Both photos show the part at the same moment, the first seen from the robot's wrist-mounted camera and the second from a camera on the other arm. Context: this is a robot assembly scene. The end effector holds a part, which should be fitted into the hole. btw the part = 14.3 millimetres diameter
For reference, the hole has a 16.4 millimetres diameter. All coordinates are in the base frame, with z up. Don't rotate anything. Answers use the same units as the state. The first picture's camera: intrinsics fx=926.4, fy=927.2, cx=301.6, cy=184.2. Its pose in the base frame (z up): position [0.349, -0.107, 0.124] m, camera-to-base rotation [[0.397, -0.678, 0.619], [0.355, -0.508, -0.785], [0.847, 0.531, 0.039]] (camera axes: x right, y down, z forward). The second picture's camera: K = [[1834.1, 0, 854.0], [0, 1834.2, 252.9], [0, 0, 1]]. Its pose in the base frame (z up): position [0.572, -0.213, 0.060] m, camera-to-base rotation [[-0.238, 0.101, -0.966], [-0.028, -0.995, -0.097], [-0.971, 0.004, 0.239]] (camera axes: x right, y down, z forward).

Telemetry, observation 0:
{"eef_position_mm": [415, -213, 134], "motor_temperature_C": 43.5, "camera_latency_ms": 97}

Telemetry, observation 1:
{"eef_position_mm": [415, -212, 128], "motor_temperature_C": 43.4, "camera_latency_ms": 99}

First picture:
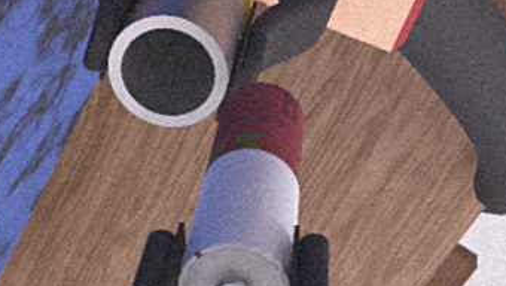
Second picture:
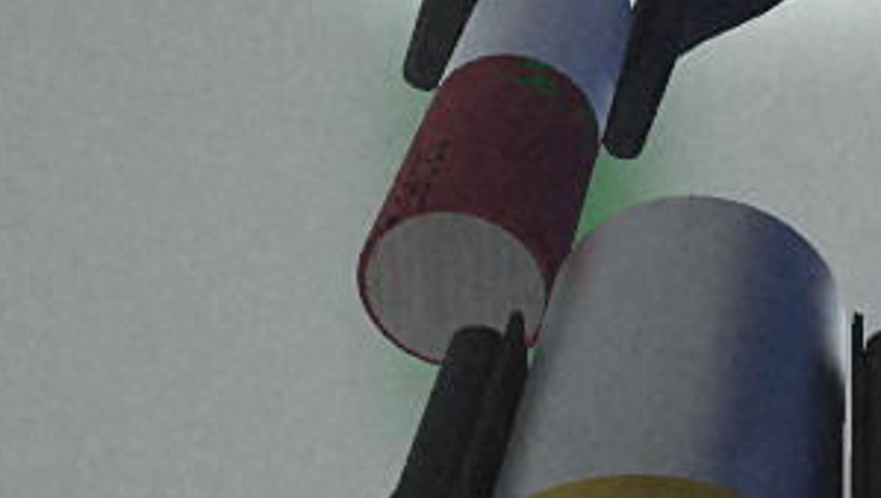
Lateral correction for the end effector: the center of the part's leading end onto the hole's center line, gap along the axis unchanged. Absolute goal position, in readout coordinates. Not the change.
[411, -213, 111]
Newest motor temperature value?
43.4 C
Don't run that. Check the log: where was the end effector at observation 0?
[415, -213, 134]
